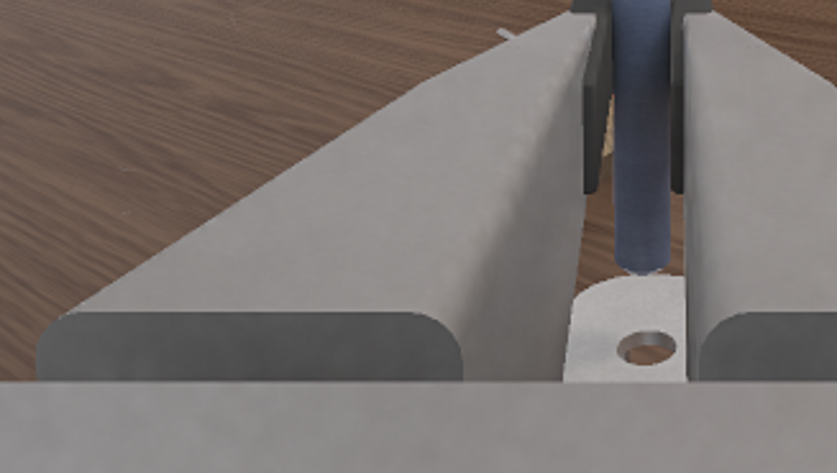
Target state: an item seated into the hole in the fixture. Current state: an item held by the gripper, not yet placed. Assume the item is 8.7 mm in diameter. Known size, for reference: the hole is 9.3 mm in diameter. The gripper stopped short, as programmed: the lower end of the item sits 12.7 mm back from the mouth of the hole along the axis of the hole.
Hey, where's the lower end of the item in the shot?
[642, 265]
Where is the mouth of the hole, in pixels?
[646, 347]
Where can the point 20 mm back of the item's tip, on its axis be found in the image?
[642, 142]
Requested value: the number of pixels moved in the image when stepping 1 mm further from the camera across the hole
3.8
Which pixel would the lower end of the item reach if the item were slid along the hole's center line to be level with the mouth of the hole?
[646, 341]
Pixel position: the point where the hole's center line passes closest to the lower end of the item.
[642, 271]
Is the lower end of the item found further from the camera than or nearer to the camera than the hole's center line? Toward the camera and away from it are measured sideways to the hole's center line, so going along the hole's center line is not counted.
Further
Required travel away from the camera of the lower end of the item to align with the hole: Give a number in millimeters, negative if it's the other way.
-1.7
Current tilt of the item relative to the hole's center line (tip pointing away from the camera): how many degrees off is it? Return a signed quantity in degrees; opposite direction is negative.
0
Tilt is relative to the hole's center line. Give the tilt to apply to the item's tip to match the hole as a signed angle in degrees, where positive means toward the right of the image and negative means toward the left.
+3°
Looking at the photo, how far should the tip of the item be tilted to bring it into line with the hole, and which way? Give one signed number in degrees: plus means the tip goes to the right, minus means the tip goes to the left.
3°
